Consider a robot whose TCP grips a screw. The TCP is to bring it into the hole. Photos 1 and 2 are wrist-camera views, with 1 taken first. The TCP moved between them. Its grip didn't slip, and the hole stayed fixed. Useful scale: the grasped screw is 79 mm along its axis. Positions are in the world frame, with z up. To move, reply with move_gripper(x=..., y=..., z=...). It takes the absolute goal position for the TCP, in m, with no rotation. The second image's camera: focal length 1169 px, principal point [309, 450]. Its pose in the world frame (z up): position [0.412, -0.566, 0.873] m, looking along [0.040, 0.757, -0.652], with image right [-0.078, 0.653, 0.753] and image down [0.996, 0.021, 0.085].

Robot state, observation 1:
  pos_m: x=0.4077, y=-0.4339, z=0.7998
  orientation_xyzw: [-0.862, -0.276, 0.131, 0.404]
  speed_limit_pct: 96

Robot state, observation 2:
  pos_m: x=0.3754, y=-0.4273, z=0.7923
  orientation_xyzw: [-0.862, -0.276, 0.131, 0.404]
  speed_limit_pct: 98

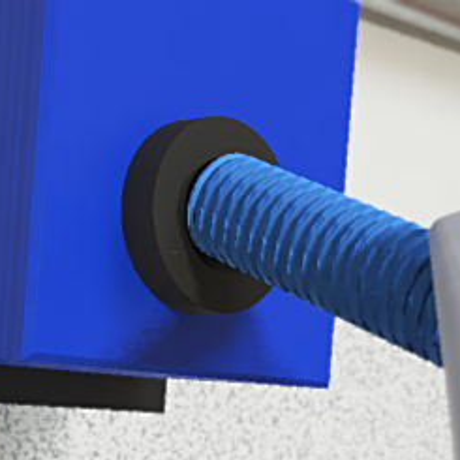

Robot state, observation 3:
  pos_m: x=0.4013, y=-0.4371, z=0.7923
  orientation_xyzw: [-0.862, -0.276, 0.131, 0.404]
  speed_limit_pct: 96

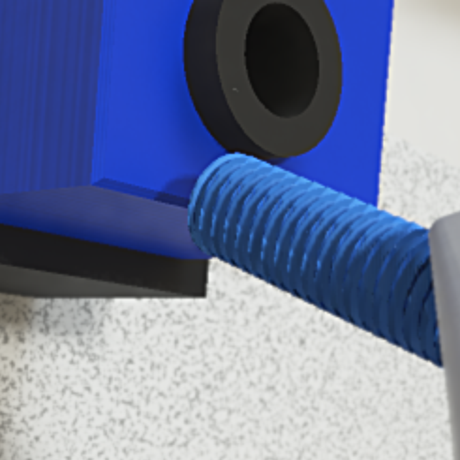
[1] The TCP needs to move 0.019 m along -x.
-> move_gripper(x=0.3823, y=-0.4371, z=0.7923)

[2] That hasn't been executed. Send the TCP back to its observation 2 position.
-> move_gripper(x=0.3754, y=-0.4273, z=0.7923)

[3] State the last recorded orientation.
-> [-0.862, -0.276, 0.131, 0.404]
